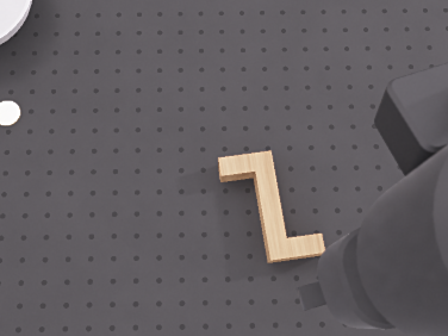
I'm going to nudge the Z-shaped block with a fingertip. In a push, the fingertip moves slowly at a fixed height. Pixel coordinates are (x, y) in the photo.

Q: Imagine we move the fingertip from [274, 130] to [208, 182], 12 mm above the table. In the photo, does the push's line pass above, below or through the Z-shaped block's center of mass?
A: Above it

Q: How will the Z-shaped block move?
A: It slides, and turns counterclockwise by about 30° (seen from above).
